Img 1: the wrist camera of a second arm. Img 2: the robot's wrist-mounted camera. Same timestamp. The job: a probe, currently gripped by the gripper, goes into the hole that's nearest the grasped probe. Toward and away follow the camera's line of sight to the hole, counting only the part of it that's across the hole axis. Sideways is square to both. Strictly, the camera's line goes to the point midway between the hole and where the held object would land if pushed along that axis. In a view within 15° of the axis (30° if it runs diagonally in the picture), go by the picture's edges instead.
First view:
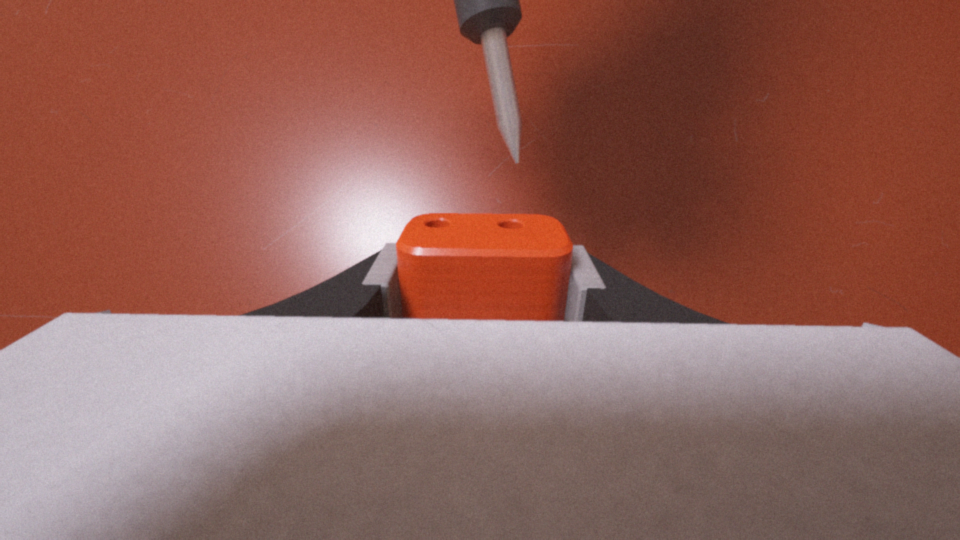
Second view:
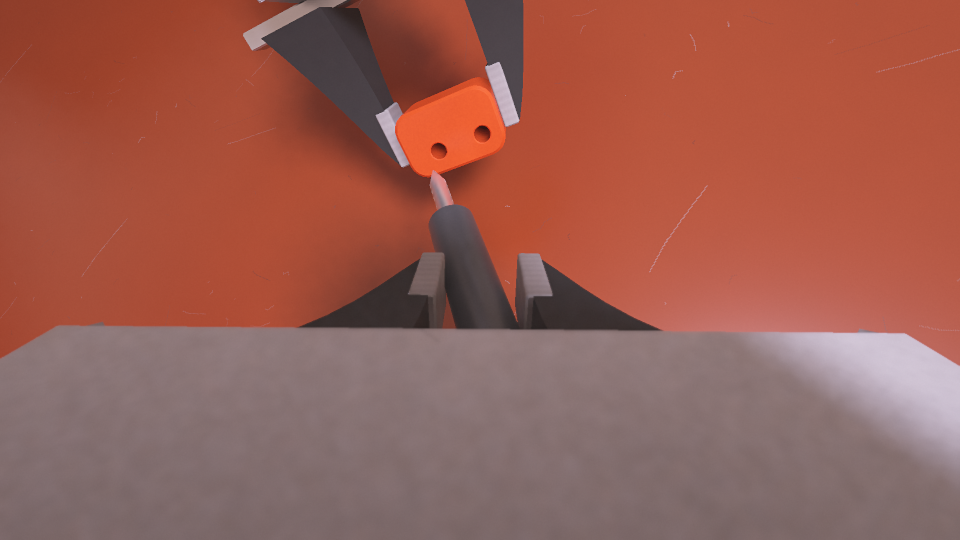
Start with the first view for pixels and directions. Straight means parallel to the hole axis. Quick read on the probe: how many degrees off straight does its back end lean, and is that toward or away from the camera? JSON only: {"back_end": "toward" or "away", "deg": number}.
{"back_end": "away", "deg": 17}

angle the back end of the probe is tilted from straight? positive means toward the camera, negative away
-17°

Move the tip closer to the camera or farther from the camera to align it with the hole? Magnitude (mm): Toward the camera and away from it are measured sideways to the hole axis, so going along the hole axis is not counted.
Closer, 2.7 mm

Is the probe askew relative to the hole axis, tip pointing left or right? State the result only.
Right

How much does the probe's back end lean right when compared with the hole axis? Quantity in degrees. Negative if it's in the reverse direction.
-14
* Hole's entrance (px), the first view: [510, 223]
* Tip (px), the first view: [517, 163]
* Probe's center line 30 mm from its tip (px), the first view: [490, 24]
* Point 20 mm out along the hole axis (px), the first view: [515, 136]
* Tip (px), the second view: [433, 171]
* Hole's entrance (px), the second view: [438, 151]
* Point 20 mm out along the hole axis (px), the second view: [429, 169]
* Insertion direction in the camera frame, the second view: [0.06, -0.55, 0.83]
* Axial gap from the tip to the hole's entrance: 13.7 mm
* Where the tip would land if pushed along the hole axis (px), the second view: [439, 158]
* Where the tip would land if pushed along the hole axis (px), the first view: [514, 220]
